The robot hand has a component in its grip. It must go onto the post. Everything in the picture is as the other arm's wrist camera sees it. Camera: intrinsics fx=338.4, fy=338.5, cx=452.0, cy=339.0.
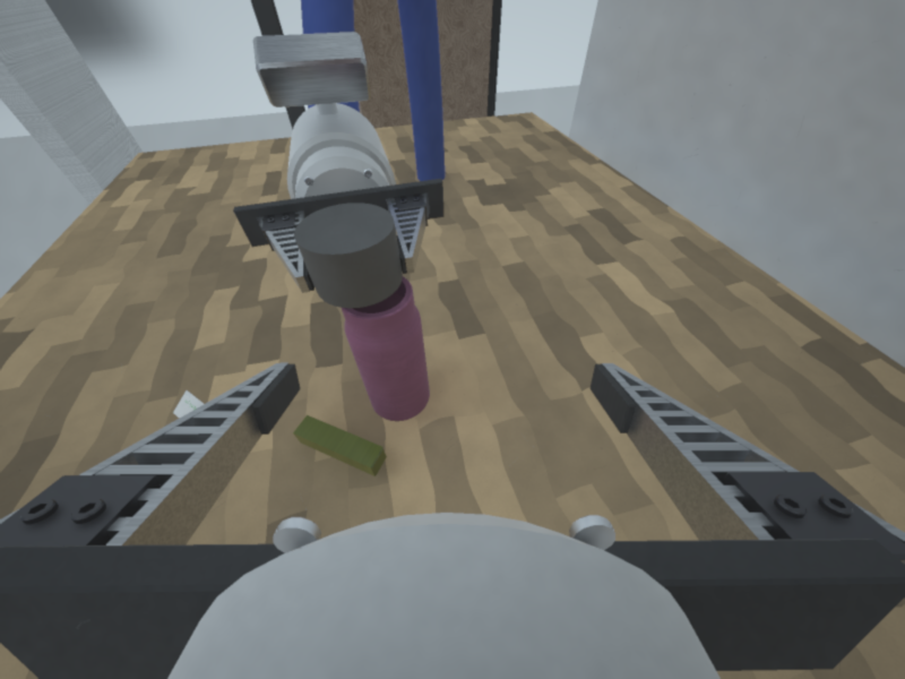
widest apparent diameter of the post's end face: 72 px
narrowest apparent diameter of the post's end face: 45 px
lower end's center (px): (359, 279)
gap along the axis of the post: 10.1 mm
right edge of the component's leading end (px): (401, 270)
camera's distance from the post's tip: 19.3 cm
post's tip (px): (375, 292)
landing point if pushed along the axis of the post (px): (363, 294)
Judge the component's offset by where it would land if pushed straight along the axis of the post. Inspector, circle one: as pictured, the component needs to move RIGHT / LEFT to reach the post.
Right
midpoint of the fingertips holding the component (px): (357, 274)
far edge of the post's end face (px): (370, 272)
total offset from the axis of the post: 6.6 mm
